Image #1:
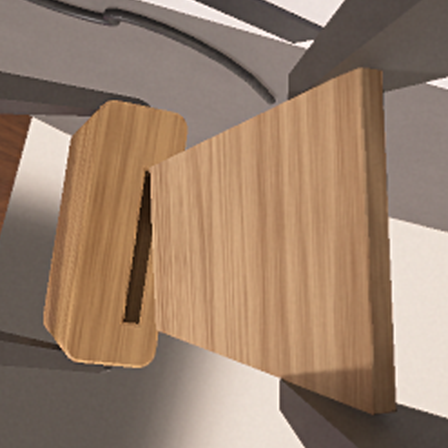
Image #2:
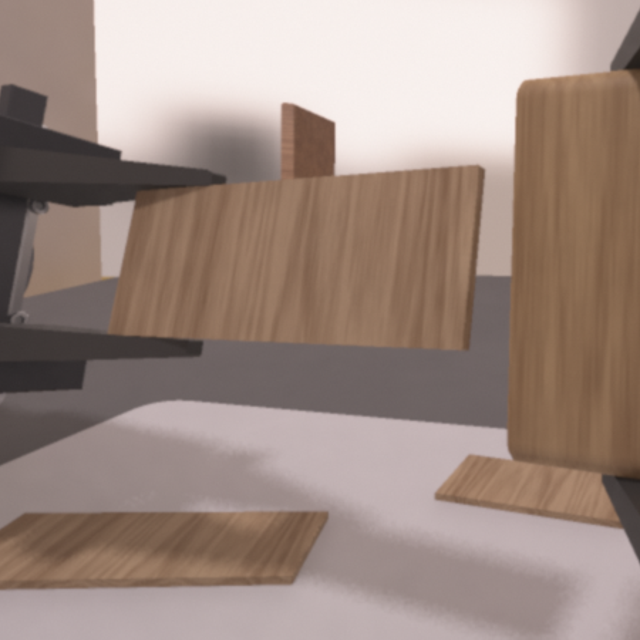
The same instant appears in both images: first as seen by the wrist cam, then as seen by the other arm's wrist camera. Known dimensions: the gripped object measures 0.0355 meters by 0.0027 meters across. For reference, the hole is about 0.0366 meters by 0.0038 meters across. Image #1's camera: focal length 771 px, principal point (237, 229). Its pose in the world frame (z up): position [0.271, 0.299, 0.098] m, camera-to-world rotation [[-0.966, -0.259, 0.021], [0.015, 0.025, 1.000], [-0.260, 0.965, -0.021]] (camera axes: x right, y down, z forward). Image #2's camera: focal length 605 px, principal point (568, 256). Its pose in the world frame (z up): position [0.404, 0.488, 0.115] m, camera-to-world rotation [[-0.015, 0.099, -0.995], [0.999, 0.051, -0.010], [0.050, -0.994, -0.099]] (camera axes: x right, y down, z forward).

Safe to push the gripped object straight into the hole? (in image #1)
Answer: Not yet. Roll the gripped object 10 deg clockwise, as seen from its tail end. Then guide it straight in.
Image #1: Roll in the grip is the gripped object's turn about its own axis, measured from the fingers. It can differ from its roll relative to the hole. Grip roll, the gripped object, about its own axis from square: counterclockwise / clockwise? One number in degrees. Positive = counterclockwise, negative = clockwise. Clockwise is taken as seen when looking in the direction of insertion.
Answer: 4
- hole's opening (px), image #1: (142, 246)
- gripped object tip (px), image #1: (158, 248)
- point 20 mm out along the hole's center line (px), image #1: (162, 248)
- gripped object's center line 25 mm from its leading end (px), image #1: (189, 247)
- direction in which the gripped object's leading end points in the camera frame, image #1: [-0.33, 0.03, 0.94]
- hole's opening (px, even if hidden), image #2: (546, 256)
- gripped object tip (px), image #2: (474, 255)
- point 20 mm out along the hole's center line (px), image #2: (449, 255)
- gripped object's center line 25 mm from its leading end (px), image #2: (366, 257)
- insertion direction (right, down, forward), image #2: [0.94, 0.01, -0.35]
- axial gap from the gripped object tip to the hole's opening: 14.8 mm
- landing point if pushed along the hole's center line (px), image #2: (546, 256)
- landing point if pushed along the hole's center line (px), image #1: (144, 247)
